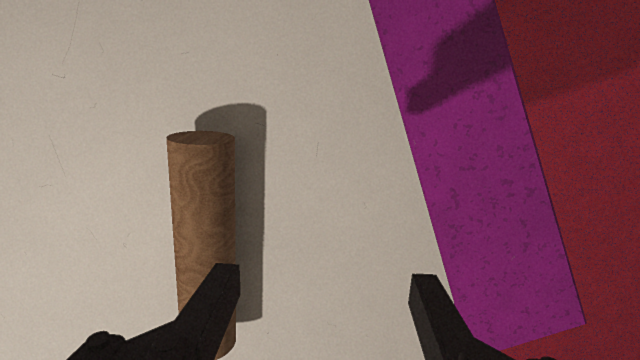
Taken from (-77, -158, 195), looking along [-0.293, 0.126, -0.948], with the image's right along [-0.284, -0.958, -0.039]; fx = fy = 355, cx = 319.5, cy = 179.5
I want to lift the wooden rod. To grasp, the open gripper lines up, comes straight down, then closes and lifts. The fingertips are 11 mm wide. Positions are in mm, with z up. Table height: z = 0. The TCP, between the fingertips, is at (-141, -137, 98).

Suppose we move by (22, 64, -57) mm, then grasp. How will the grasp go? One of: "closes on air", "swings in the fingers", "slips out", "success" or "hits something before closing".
closes on air

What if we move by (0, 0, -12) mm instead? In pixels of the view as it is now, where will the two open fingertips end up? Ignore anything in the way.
(249, 259) and (402, 267)

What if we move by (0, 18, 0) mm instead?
(190, 292) and (355, 301)

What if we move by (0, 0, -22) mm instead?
(253, 246) and (396, 253)

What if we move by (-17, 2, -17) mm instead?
(262, 292) and (404, 300)

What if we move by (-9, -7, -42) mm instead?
(286, 237) and (410, 243)

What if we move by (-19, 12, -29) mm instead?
(247, 284) and (377, 291)

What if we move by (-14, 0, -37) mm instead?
(273, 256) and (399, 262)
